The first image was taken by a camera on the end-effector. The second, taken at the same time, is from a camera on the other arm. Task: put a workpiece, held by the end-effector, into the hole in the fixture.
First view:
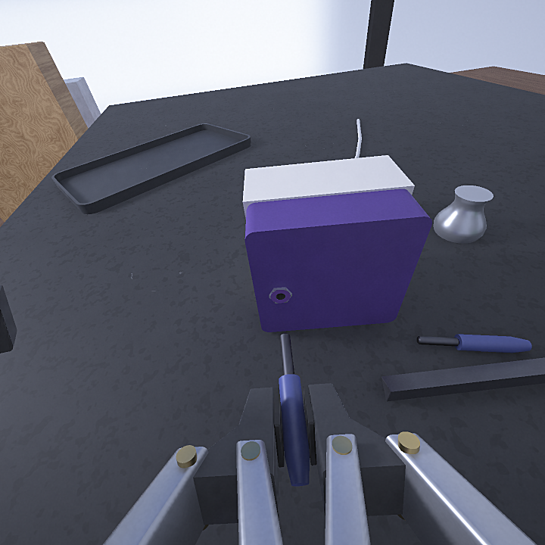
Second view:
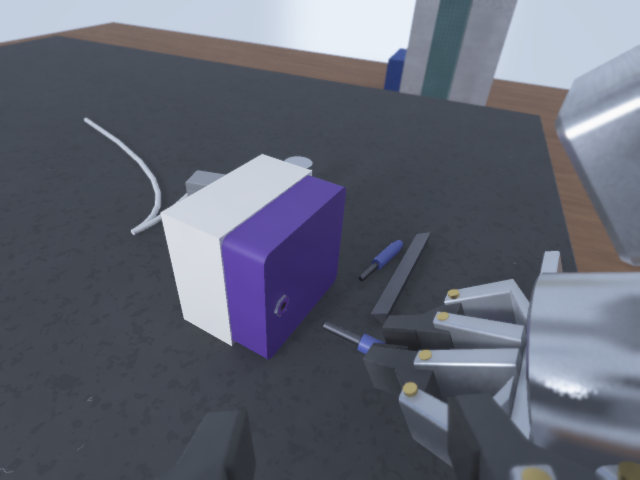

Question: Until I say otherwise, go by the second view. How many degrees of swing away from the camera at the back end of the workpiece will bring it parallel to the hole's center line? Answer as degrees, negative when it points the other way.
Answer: -1
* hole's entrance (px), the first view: (280, 296)
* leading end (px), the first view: (284, 335)
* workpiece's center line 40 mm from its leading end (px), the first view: (296, 451)
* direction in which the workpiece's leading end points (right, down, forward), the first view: [-0.06, -0.69, 0.72]
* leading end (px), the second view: (323, 324)
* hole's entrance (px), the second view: (283, 306)
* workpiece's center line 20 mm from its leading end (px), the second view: (365, 344)
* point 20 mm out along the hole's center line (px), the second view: (321, 325)
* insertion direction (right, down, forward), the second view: [-0.86, -0.34, 0.37]
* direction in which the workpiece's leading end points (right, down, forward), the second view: [-0.87, -0.34, 0.36]
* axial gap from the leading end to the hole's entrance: 21.0 mm
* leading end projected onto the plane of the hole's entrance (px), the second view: (283, 304)
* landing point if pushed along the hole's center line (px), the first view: (281, 295)
